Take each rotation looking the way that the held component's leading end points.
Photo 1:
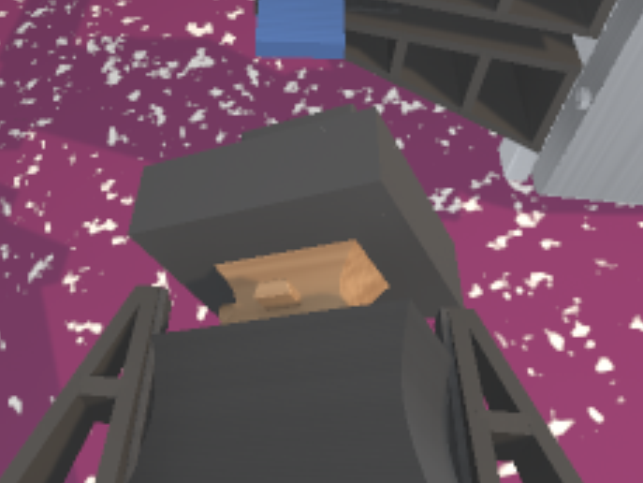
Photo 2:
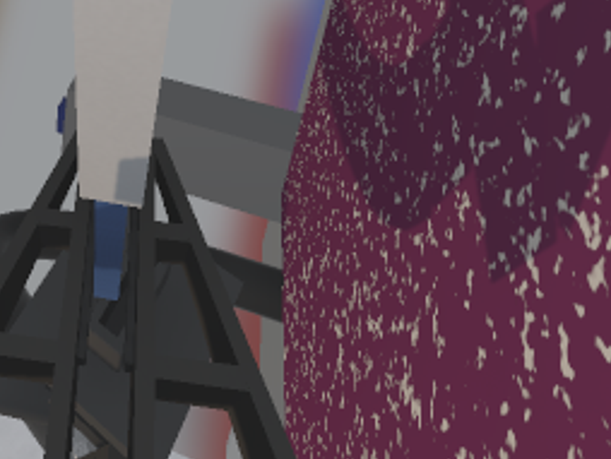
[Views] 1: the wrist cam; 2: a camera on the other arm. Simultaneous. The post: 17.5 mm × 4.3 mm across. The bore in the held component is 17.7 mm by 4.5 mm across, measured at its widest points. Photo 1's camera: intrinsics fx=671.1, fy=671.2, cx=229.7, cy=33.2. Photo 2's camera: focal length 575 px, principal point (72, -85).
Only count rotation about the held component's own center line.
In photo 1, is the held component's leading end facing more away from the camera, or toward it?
Away
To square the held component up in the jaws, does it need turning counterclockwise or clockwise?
Clockwise
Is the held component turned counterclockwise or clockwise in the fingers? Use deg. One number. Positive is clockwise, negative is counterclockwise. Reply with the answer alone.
-25
